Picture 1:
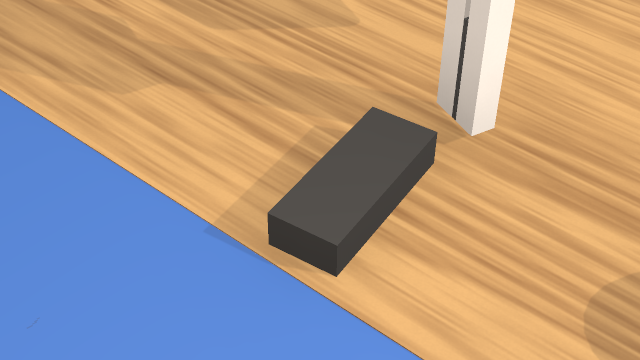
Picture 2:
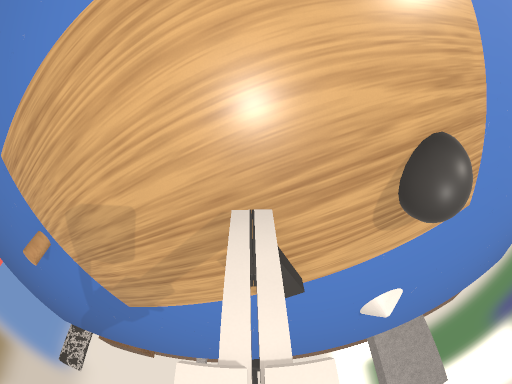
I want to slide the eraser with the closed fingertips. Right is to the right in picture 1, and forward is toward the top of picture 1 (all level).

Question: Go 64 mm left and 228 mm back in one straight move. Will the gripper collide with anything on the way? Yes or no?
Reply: Yes
